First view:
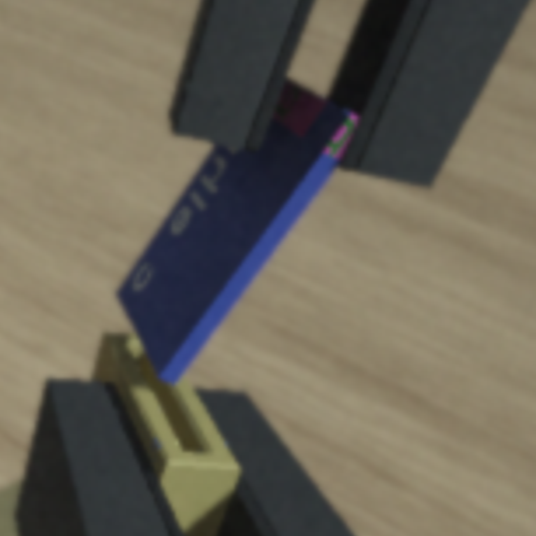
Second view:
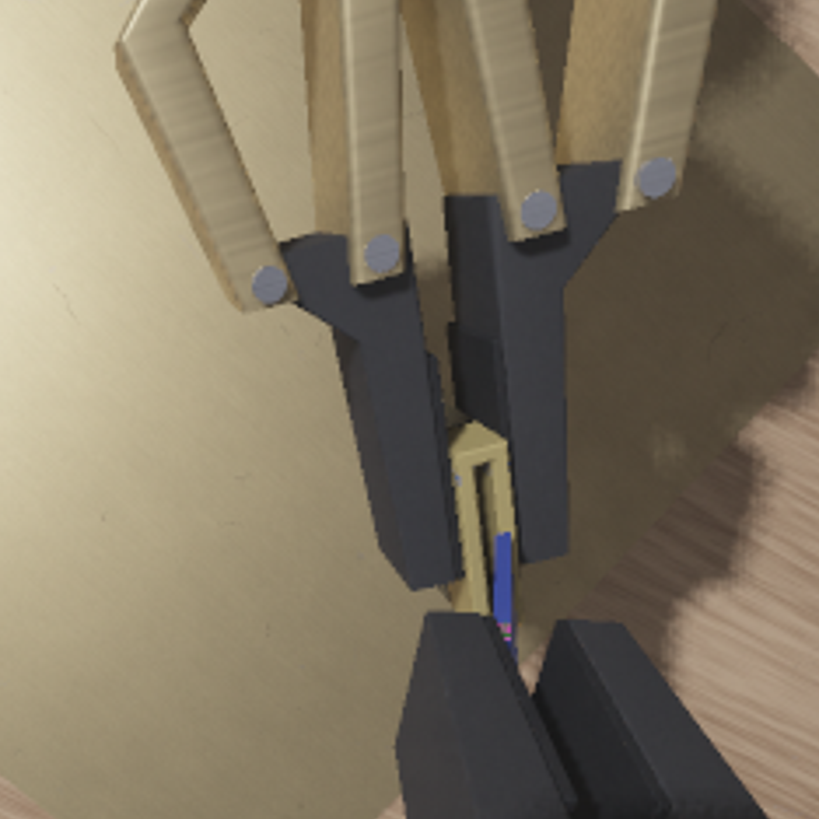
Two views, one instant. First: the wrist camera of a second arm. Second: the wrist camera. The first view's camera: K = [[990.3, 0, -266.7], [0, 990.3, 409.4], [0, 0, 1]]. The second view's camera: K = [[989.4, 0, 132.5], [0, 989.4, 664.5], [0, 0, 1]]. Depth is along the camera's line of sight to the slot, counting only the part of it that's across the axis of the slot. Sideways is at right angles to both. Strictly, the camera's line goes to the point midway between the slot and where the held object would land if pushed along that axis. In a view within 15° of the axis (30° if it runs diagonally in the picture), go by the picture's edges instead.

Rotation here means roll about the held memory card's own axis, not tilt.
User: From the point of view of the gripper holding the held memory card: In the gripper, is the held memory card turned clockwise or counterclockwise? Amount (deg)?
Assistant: 15° counterclockwise
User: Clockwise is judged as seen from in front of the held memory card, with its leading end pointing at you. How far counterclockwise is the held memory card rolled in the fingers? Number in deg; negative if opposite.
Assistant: -15
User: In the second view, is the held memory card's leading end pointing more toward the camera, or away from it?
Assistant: away
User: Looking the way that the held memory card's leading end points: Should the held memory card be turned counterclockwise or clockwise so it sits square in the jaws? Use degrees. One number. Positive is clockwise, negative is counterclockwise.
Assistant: 15
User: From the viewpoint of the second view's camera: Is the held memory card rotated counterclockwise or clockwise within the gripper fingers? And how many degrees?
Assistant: 15° counterclockwise
